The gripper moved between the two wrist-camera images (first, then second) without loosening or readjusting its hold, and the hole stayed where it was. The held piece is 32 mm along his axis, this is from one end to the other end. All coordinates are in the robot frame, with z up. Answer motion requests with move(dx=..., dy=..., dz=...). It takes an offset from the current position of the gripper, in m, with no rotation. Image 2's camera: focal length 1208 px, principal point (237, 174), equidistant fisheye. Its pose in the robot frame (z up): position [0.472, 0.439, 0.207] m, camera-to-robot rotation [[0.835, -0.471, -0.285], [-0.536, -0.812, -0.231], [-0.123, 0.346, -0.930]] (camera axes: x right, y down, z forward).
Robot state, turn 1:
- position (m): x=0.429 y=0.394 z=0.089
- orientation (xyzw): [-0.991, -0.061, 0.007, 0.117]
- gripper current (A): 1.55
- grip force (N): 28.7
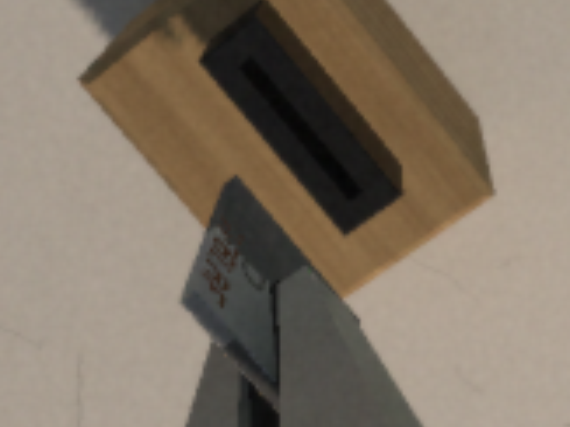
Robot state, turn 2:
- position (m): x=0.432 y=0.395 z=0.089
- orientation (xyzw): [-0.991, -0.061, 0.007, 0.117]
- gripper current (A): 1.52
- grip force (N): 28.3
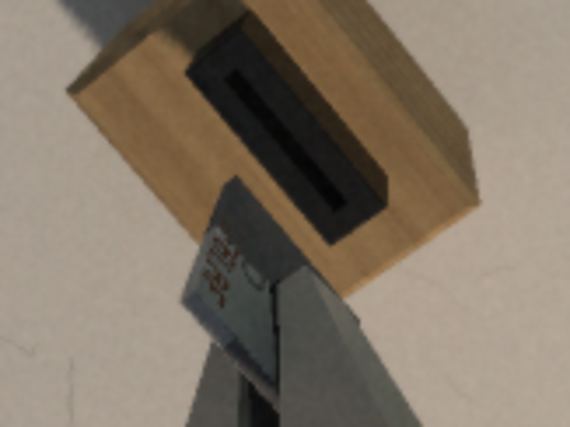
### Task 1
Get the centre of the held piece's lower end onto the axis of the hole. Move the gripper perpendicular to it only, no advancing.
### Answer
move(dx=0.001, dy=0.007, dz=0.000)
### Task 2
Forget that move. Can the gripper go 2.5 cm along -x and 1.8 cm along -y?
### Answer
move(dx=-0.025, dy=-0.018, dz=0.000)
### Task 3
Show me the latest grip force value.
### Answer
28.3 N
